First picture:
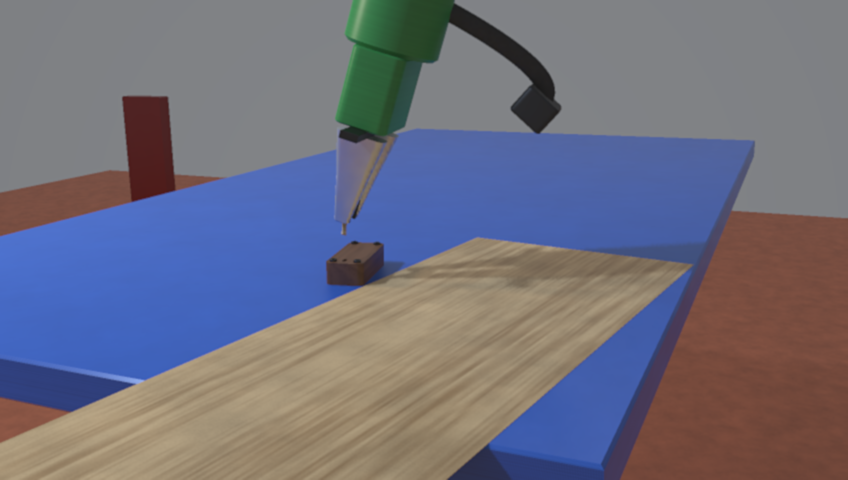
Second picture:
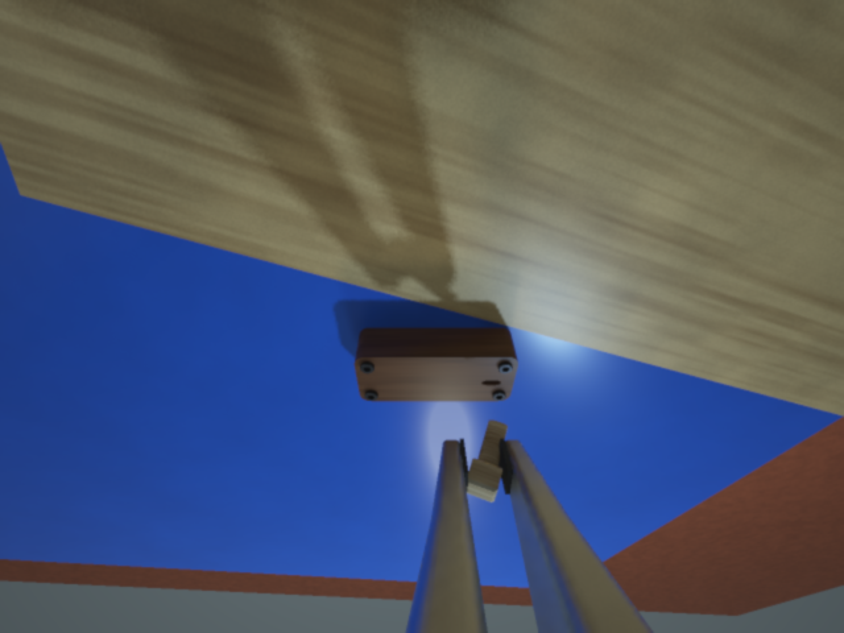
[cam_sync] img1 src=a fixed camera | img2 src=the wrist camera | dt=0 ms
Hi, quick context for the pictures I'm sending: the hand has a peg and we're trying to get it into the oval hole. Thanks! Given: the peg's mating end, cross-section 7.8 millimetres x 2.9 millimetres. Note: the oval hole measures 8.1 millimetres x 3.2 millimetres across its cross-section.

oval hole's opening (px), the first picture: (344, 260)
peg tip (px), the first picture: (343, 234)
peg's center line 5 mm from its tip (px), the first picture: (344, 228)
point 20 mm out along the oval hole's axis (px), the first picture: (343, 234)
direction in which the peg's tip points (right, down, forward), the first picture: [-0.03, 0.99, -0.13]
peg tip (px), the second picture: (498, 423)
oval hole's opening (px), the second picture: (491, 382)
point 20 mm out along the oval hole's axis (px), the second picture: (498, 423)
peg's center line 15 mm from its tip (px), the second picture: (489, 457)
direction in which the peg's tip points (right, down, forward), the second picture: [0.36, -0.65, 0.67]
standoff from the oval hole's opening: 20.2 mm
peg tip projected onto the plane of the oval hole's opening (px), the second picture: (491, 382)
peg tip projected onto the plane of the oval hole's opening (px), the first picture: (344, 260)

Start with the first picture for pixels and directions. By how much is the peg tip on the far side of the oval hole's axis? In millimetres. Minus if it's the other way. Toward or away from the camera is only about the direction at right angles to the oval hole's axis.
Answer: 0.0

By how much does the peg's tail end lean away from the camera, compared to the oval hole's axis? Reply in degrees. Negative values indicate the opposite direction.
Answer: 21

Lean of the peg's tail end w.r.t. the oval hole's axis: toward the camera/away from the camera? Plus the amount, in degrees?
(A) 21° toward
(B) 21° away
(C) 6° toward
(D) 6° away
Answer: B

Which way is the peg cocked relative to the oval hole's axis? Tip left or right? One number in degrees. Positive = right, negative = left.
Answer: -4
